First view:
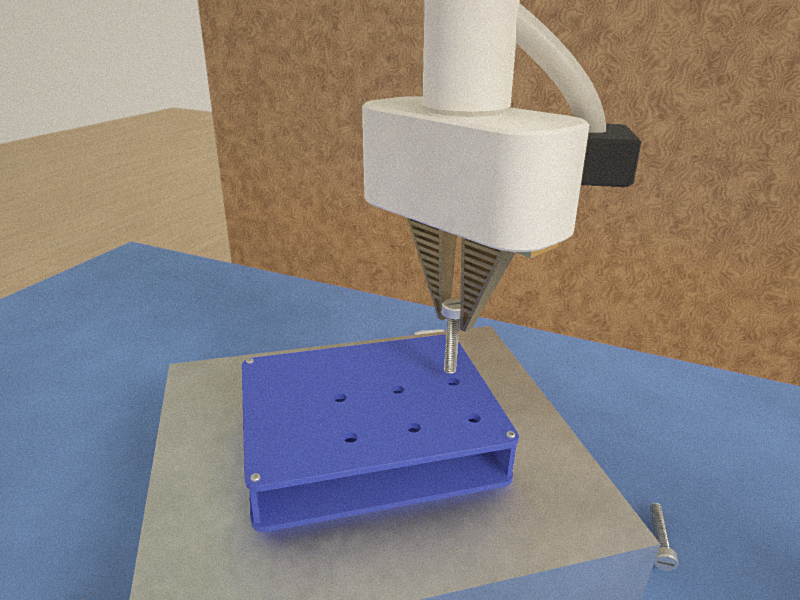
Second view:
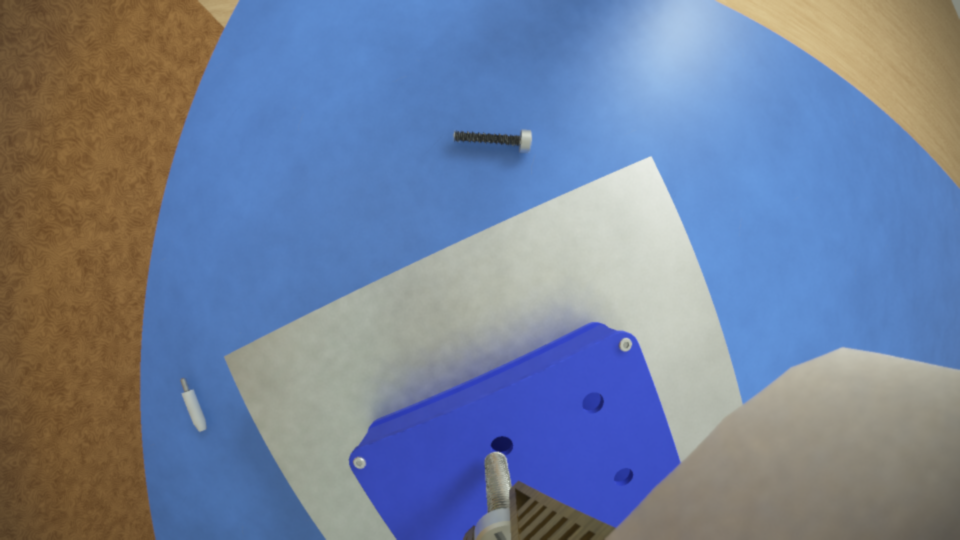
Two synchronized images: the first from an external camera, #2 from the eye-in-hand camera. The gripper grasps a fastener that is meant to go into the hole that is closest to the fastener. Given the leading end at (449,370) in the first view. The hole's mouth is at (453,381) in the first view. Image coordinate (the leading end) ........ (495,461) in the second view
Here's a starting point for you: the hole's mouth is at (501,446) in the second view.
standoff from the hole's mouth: 6.7 mm
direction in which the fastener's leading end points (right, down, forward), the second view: [-0.02, 0.02, 1.00]
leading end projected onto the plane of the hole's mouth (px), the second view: (494,453)
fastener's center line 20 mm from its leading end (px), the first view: (451,344)
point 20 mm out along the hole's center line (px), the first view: (455,355)
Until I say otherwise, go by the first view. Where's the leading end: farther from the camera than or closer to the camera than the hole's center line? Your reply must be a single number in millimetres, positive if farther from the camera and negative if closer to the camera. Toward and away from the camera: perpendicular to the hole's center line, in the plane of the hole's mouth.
+2.8
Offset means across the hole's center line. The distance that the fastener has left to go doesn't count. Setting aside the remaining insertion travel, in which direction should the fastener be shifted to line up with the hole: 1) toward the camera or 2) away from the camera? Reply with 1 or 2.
1
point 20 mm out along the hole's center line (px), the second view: (506,471)
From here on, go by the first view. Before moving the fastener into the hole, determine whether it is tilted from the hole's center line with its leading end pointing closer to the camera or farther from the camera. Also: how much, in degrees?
0.0°
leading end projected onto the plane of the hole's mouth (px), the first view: (449,378)
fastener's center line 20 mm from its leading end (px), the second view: (499,489)
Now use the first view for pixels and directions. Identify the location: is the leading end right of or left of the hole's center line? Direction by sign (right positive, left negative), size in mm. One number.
-2.6
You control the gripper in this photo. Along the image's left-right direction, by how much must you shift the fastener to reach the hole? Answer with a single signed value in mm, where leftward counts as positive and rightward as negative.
-2.6 mm
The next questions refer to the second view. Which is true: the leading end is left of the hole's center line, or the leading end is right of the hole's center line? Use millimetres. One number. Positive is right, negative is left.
-3.1
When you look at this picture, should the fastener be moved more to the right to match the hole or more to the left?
right
